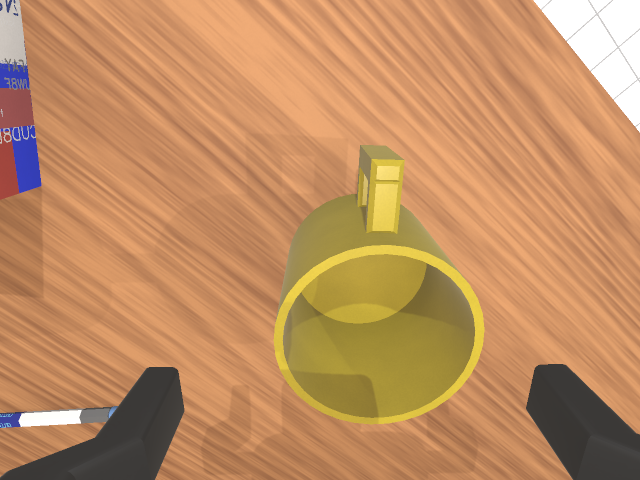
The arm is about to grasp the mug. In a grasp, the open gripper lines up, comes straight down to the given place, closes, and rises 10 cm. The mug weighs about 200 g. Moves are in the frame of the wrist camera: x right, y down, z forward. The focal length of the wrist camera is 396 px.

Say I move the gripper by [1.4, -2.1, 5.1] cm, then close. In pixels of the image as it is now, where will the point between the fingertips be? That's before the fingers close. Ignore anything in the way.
[378, 292]

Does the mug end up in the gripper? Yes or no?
Yes
